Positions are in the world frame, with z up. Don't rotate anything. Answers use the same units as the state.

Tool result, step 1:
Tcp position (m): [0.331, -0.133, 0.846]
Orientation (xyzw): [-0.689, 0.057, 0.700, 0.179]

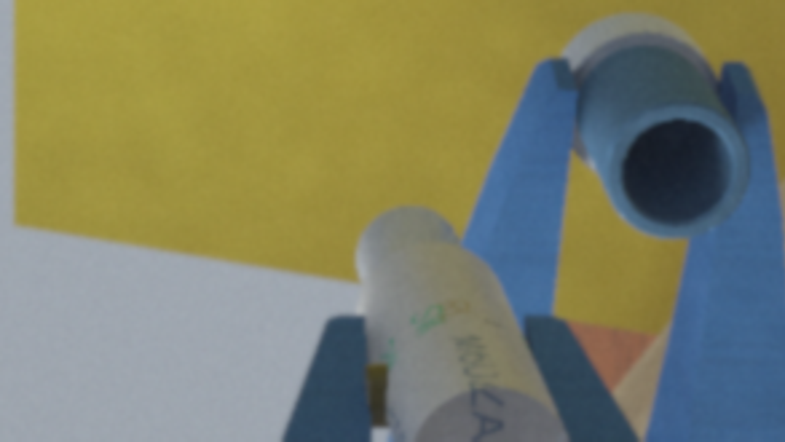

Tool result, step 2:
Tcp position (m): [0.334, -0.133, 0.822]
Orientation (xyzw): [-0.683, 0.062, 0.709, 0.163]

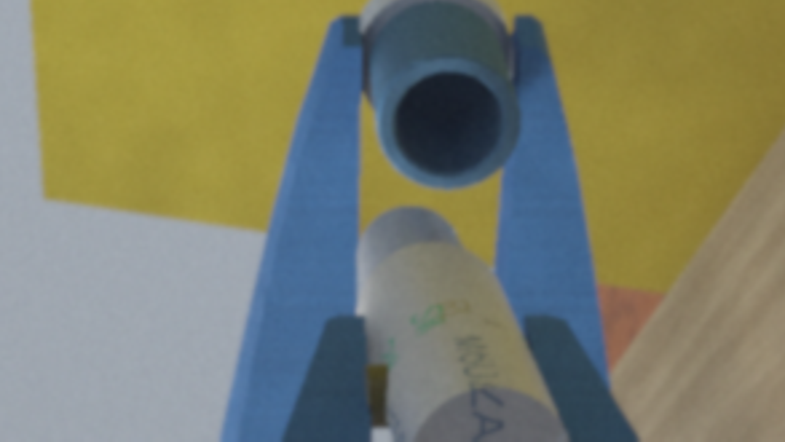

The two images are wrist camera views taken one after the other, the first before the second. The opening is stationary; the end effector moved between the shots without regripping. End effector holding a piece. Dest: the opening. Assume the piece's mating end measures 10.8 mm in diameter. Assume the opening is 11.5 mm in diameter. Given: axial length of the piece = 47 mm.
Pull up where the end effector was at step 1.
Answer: [0.331, -0.133, 0.846]
